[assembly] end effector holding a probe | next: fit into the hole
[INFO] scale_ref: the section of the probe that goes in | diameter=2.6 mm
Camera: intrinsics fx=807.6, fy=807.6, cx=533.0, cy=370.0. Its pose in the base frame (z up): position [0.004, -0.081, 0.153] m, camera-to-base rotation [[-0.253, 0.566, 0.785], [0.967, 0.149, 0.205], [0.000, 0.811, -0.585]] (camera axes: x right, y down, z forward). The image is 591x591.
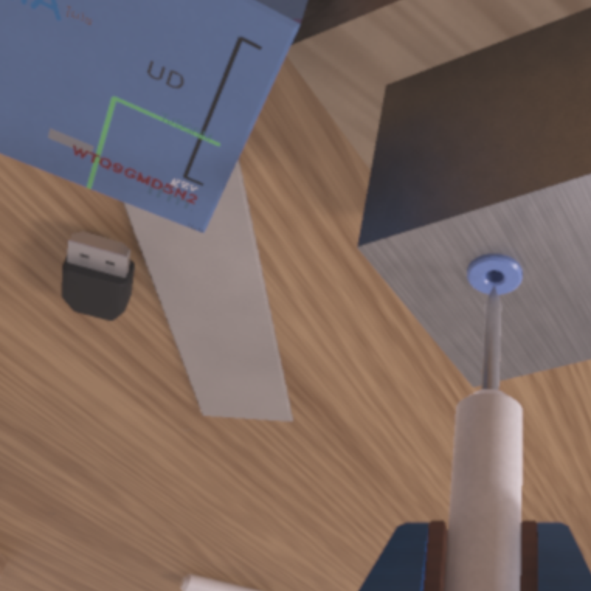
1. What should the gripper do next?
It's lined up and straight, so slide it straight in.

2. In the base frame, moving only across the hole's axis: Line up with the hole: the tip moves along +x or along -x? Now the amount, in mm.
0.0 mm

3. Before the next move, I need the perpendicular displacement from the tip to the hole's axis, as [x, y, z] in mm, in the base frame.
[0.0, 0.0, 0.0]

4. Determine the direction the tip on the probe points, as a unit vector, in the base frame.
[0.00, 0.00, -1.00]

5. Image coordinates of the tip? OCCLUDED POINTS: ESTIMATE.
(494, 286)

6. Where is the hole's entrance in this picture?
(494, 278)

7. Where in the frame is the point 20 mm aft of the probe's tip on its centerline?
(489, 391)

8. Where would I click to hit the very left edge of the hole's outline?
(484, 277)

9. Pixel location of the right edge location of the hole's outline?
(503, 278)

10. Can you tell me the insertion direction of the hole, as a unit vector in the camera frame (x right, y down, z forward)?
[0.00, -0.81, 0.59]

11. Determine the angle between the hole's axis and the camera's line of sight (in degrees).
48°

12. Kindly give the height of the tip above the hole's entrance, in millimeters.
1.8 mm

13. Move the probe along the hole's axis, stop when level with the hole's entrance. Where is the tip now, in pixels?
(494, 277)

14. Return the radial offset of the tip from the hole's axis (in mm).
0.0 mm
